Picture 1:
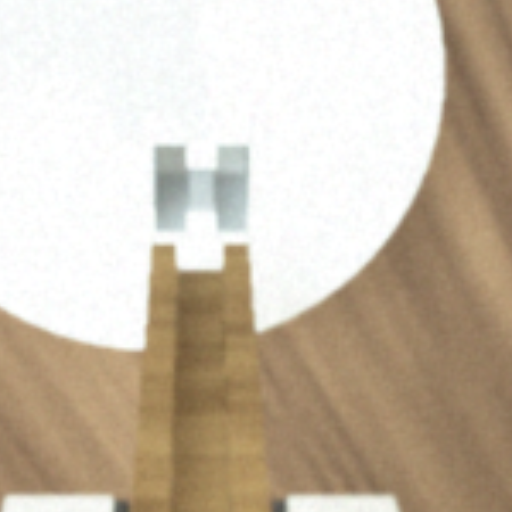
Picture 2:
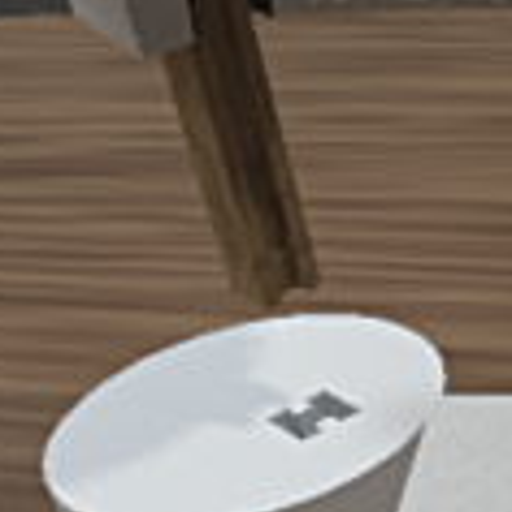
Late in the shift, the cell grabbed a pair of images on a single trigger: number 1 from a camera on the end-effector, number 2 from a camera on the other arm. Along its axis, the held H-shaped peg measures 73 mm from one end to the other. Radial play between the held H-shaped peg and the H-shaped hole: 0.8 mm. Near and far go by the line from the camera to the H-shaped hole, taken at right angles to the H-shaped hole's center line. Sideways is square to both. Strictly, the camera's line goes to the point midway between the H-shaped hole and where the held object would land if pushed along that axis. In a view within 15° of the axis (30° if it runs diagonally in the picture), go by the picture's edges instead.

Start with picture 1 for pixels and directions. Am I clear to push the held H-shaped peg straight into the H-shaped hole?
Yes. It's lined up and straight, so guide it straight in.

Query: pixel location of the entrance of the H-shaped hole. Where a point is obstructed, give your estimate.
(201, 189)

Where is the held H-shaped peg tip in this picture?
(200, 284)

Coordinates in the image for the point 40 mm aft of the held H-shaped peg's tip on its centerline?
(200, 492)

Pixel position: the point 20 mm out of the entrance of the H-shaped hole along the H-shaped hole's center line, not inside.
(201, 259)

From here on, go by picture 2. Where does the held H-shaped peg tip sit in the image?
(277, 291)

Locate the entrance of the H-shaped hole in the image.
(313, 414)

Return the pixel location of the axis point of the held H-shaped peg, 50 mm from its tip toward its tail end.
(199, 14)

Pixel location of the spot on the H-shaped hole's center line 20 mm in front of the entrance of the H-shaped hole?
(287, 320)

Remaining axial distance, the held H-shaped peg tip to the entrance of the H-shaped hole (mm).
26 mm

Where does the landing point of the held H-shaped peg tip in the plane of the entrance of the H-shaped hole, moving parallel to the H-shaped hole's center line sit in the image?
(313, 415)

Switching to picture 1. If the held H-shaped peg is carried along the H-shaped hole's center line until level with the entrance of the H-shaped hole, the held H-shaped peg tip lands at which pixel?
(200, 190)
